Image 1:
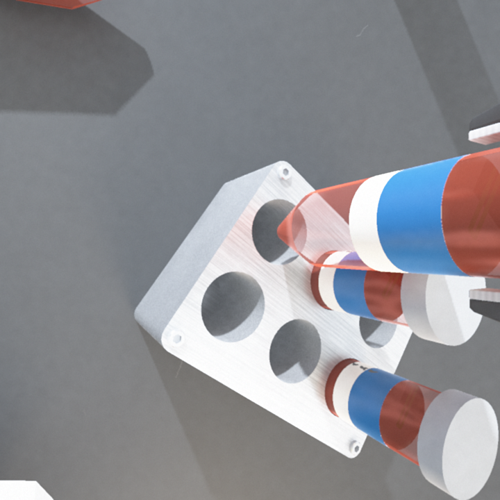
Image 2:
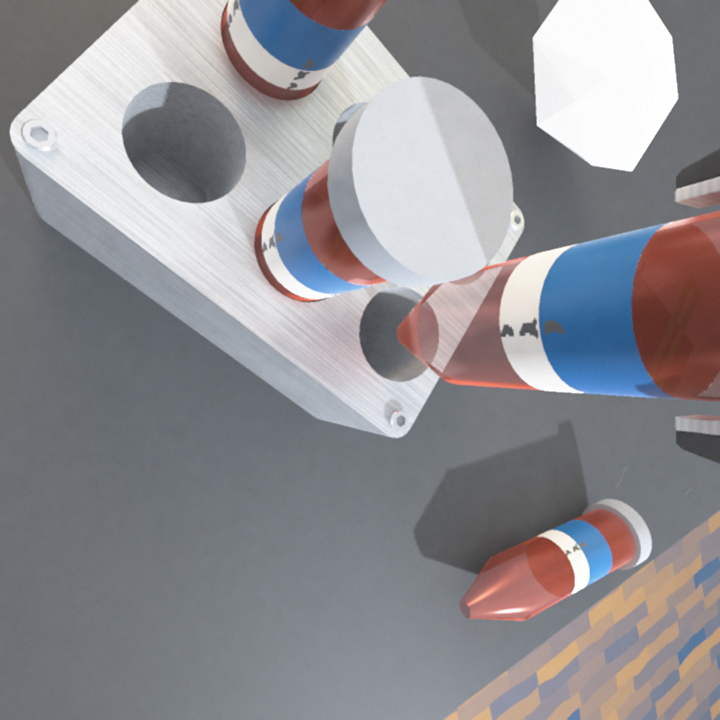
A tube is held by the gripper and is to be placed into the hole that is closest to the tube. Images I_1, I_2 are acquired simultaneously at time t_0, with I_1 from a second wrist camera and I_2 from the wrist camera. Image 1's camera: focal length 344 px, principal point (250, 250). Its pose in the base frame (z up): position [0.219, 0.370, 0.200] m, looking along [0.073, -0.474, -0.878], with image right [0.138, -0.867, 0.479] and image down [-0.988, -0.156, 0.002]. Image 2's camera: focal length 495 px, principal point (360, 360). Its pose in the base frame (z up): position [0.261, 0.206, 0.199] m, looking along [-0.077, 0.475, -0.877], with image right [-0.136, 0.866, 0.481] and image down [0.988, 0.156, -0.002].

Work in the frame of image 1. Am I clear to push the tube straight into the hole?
Yes. It's lined up and straight, so slide it straight in.
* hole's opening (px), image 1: (280, 232)
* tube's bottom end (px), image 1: (283, 231)
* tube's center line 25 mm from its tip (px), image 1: (322, 228)
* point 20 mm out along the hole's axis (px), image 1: (309, 229)
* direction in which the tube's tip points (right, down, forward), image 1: [-0.48, 0.00, 0.88]
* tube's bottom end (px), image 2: (406, 333)
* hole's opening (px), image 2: (401, 334)
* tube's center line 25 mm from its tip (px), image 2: (461, 329)
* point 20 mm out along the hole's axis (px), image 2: (442, 330)
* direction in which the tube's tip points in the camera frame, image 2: [-0.48, 0.00, 0.88]
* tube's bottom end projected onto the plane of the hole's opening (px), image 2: (401, 334)
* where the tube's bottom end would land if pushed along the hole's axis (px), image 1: (280, 232)
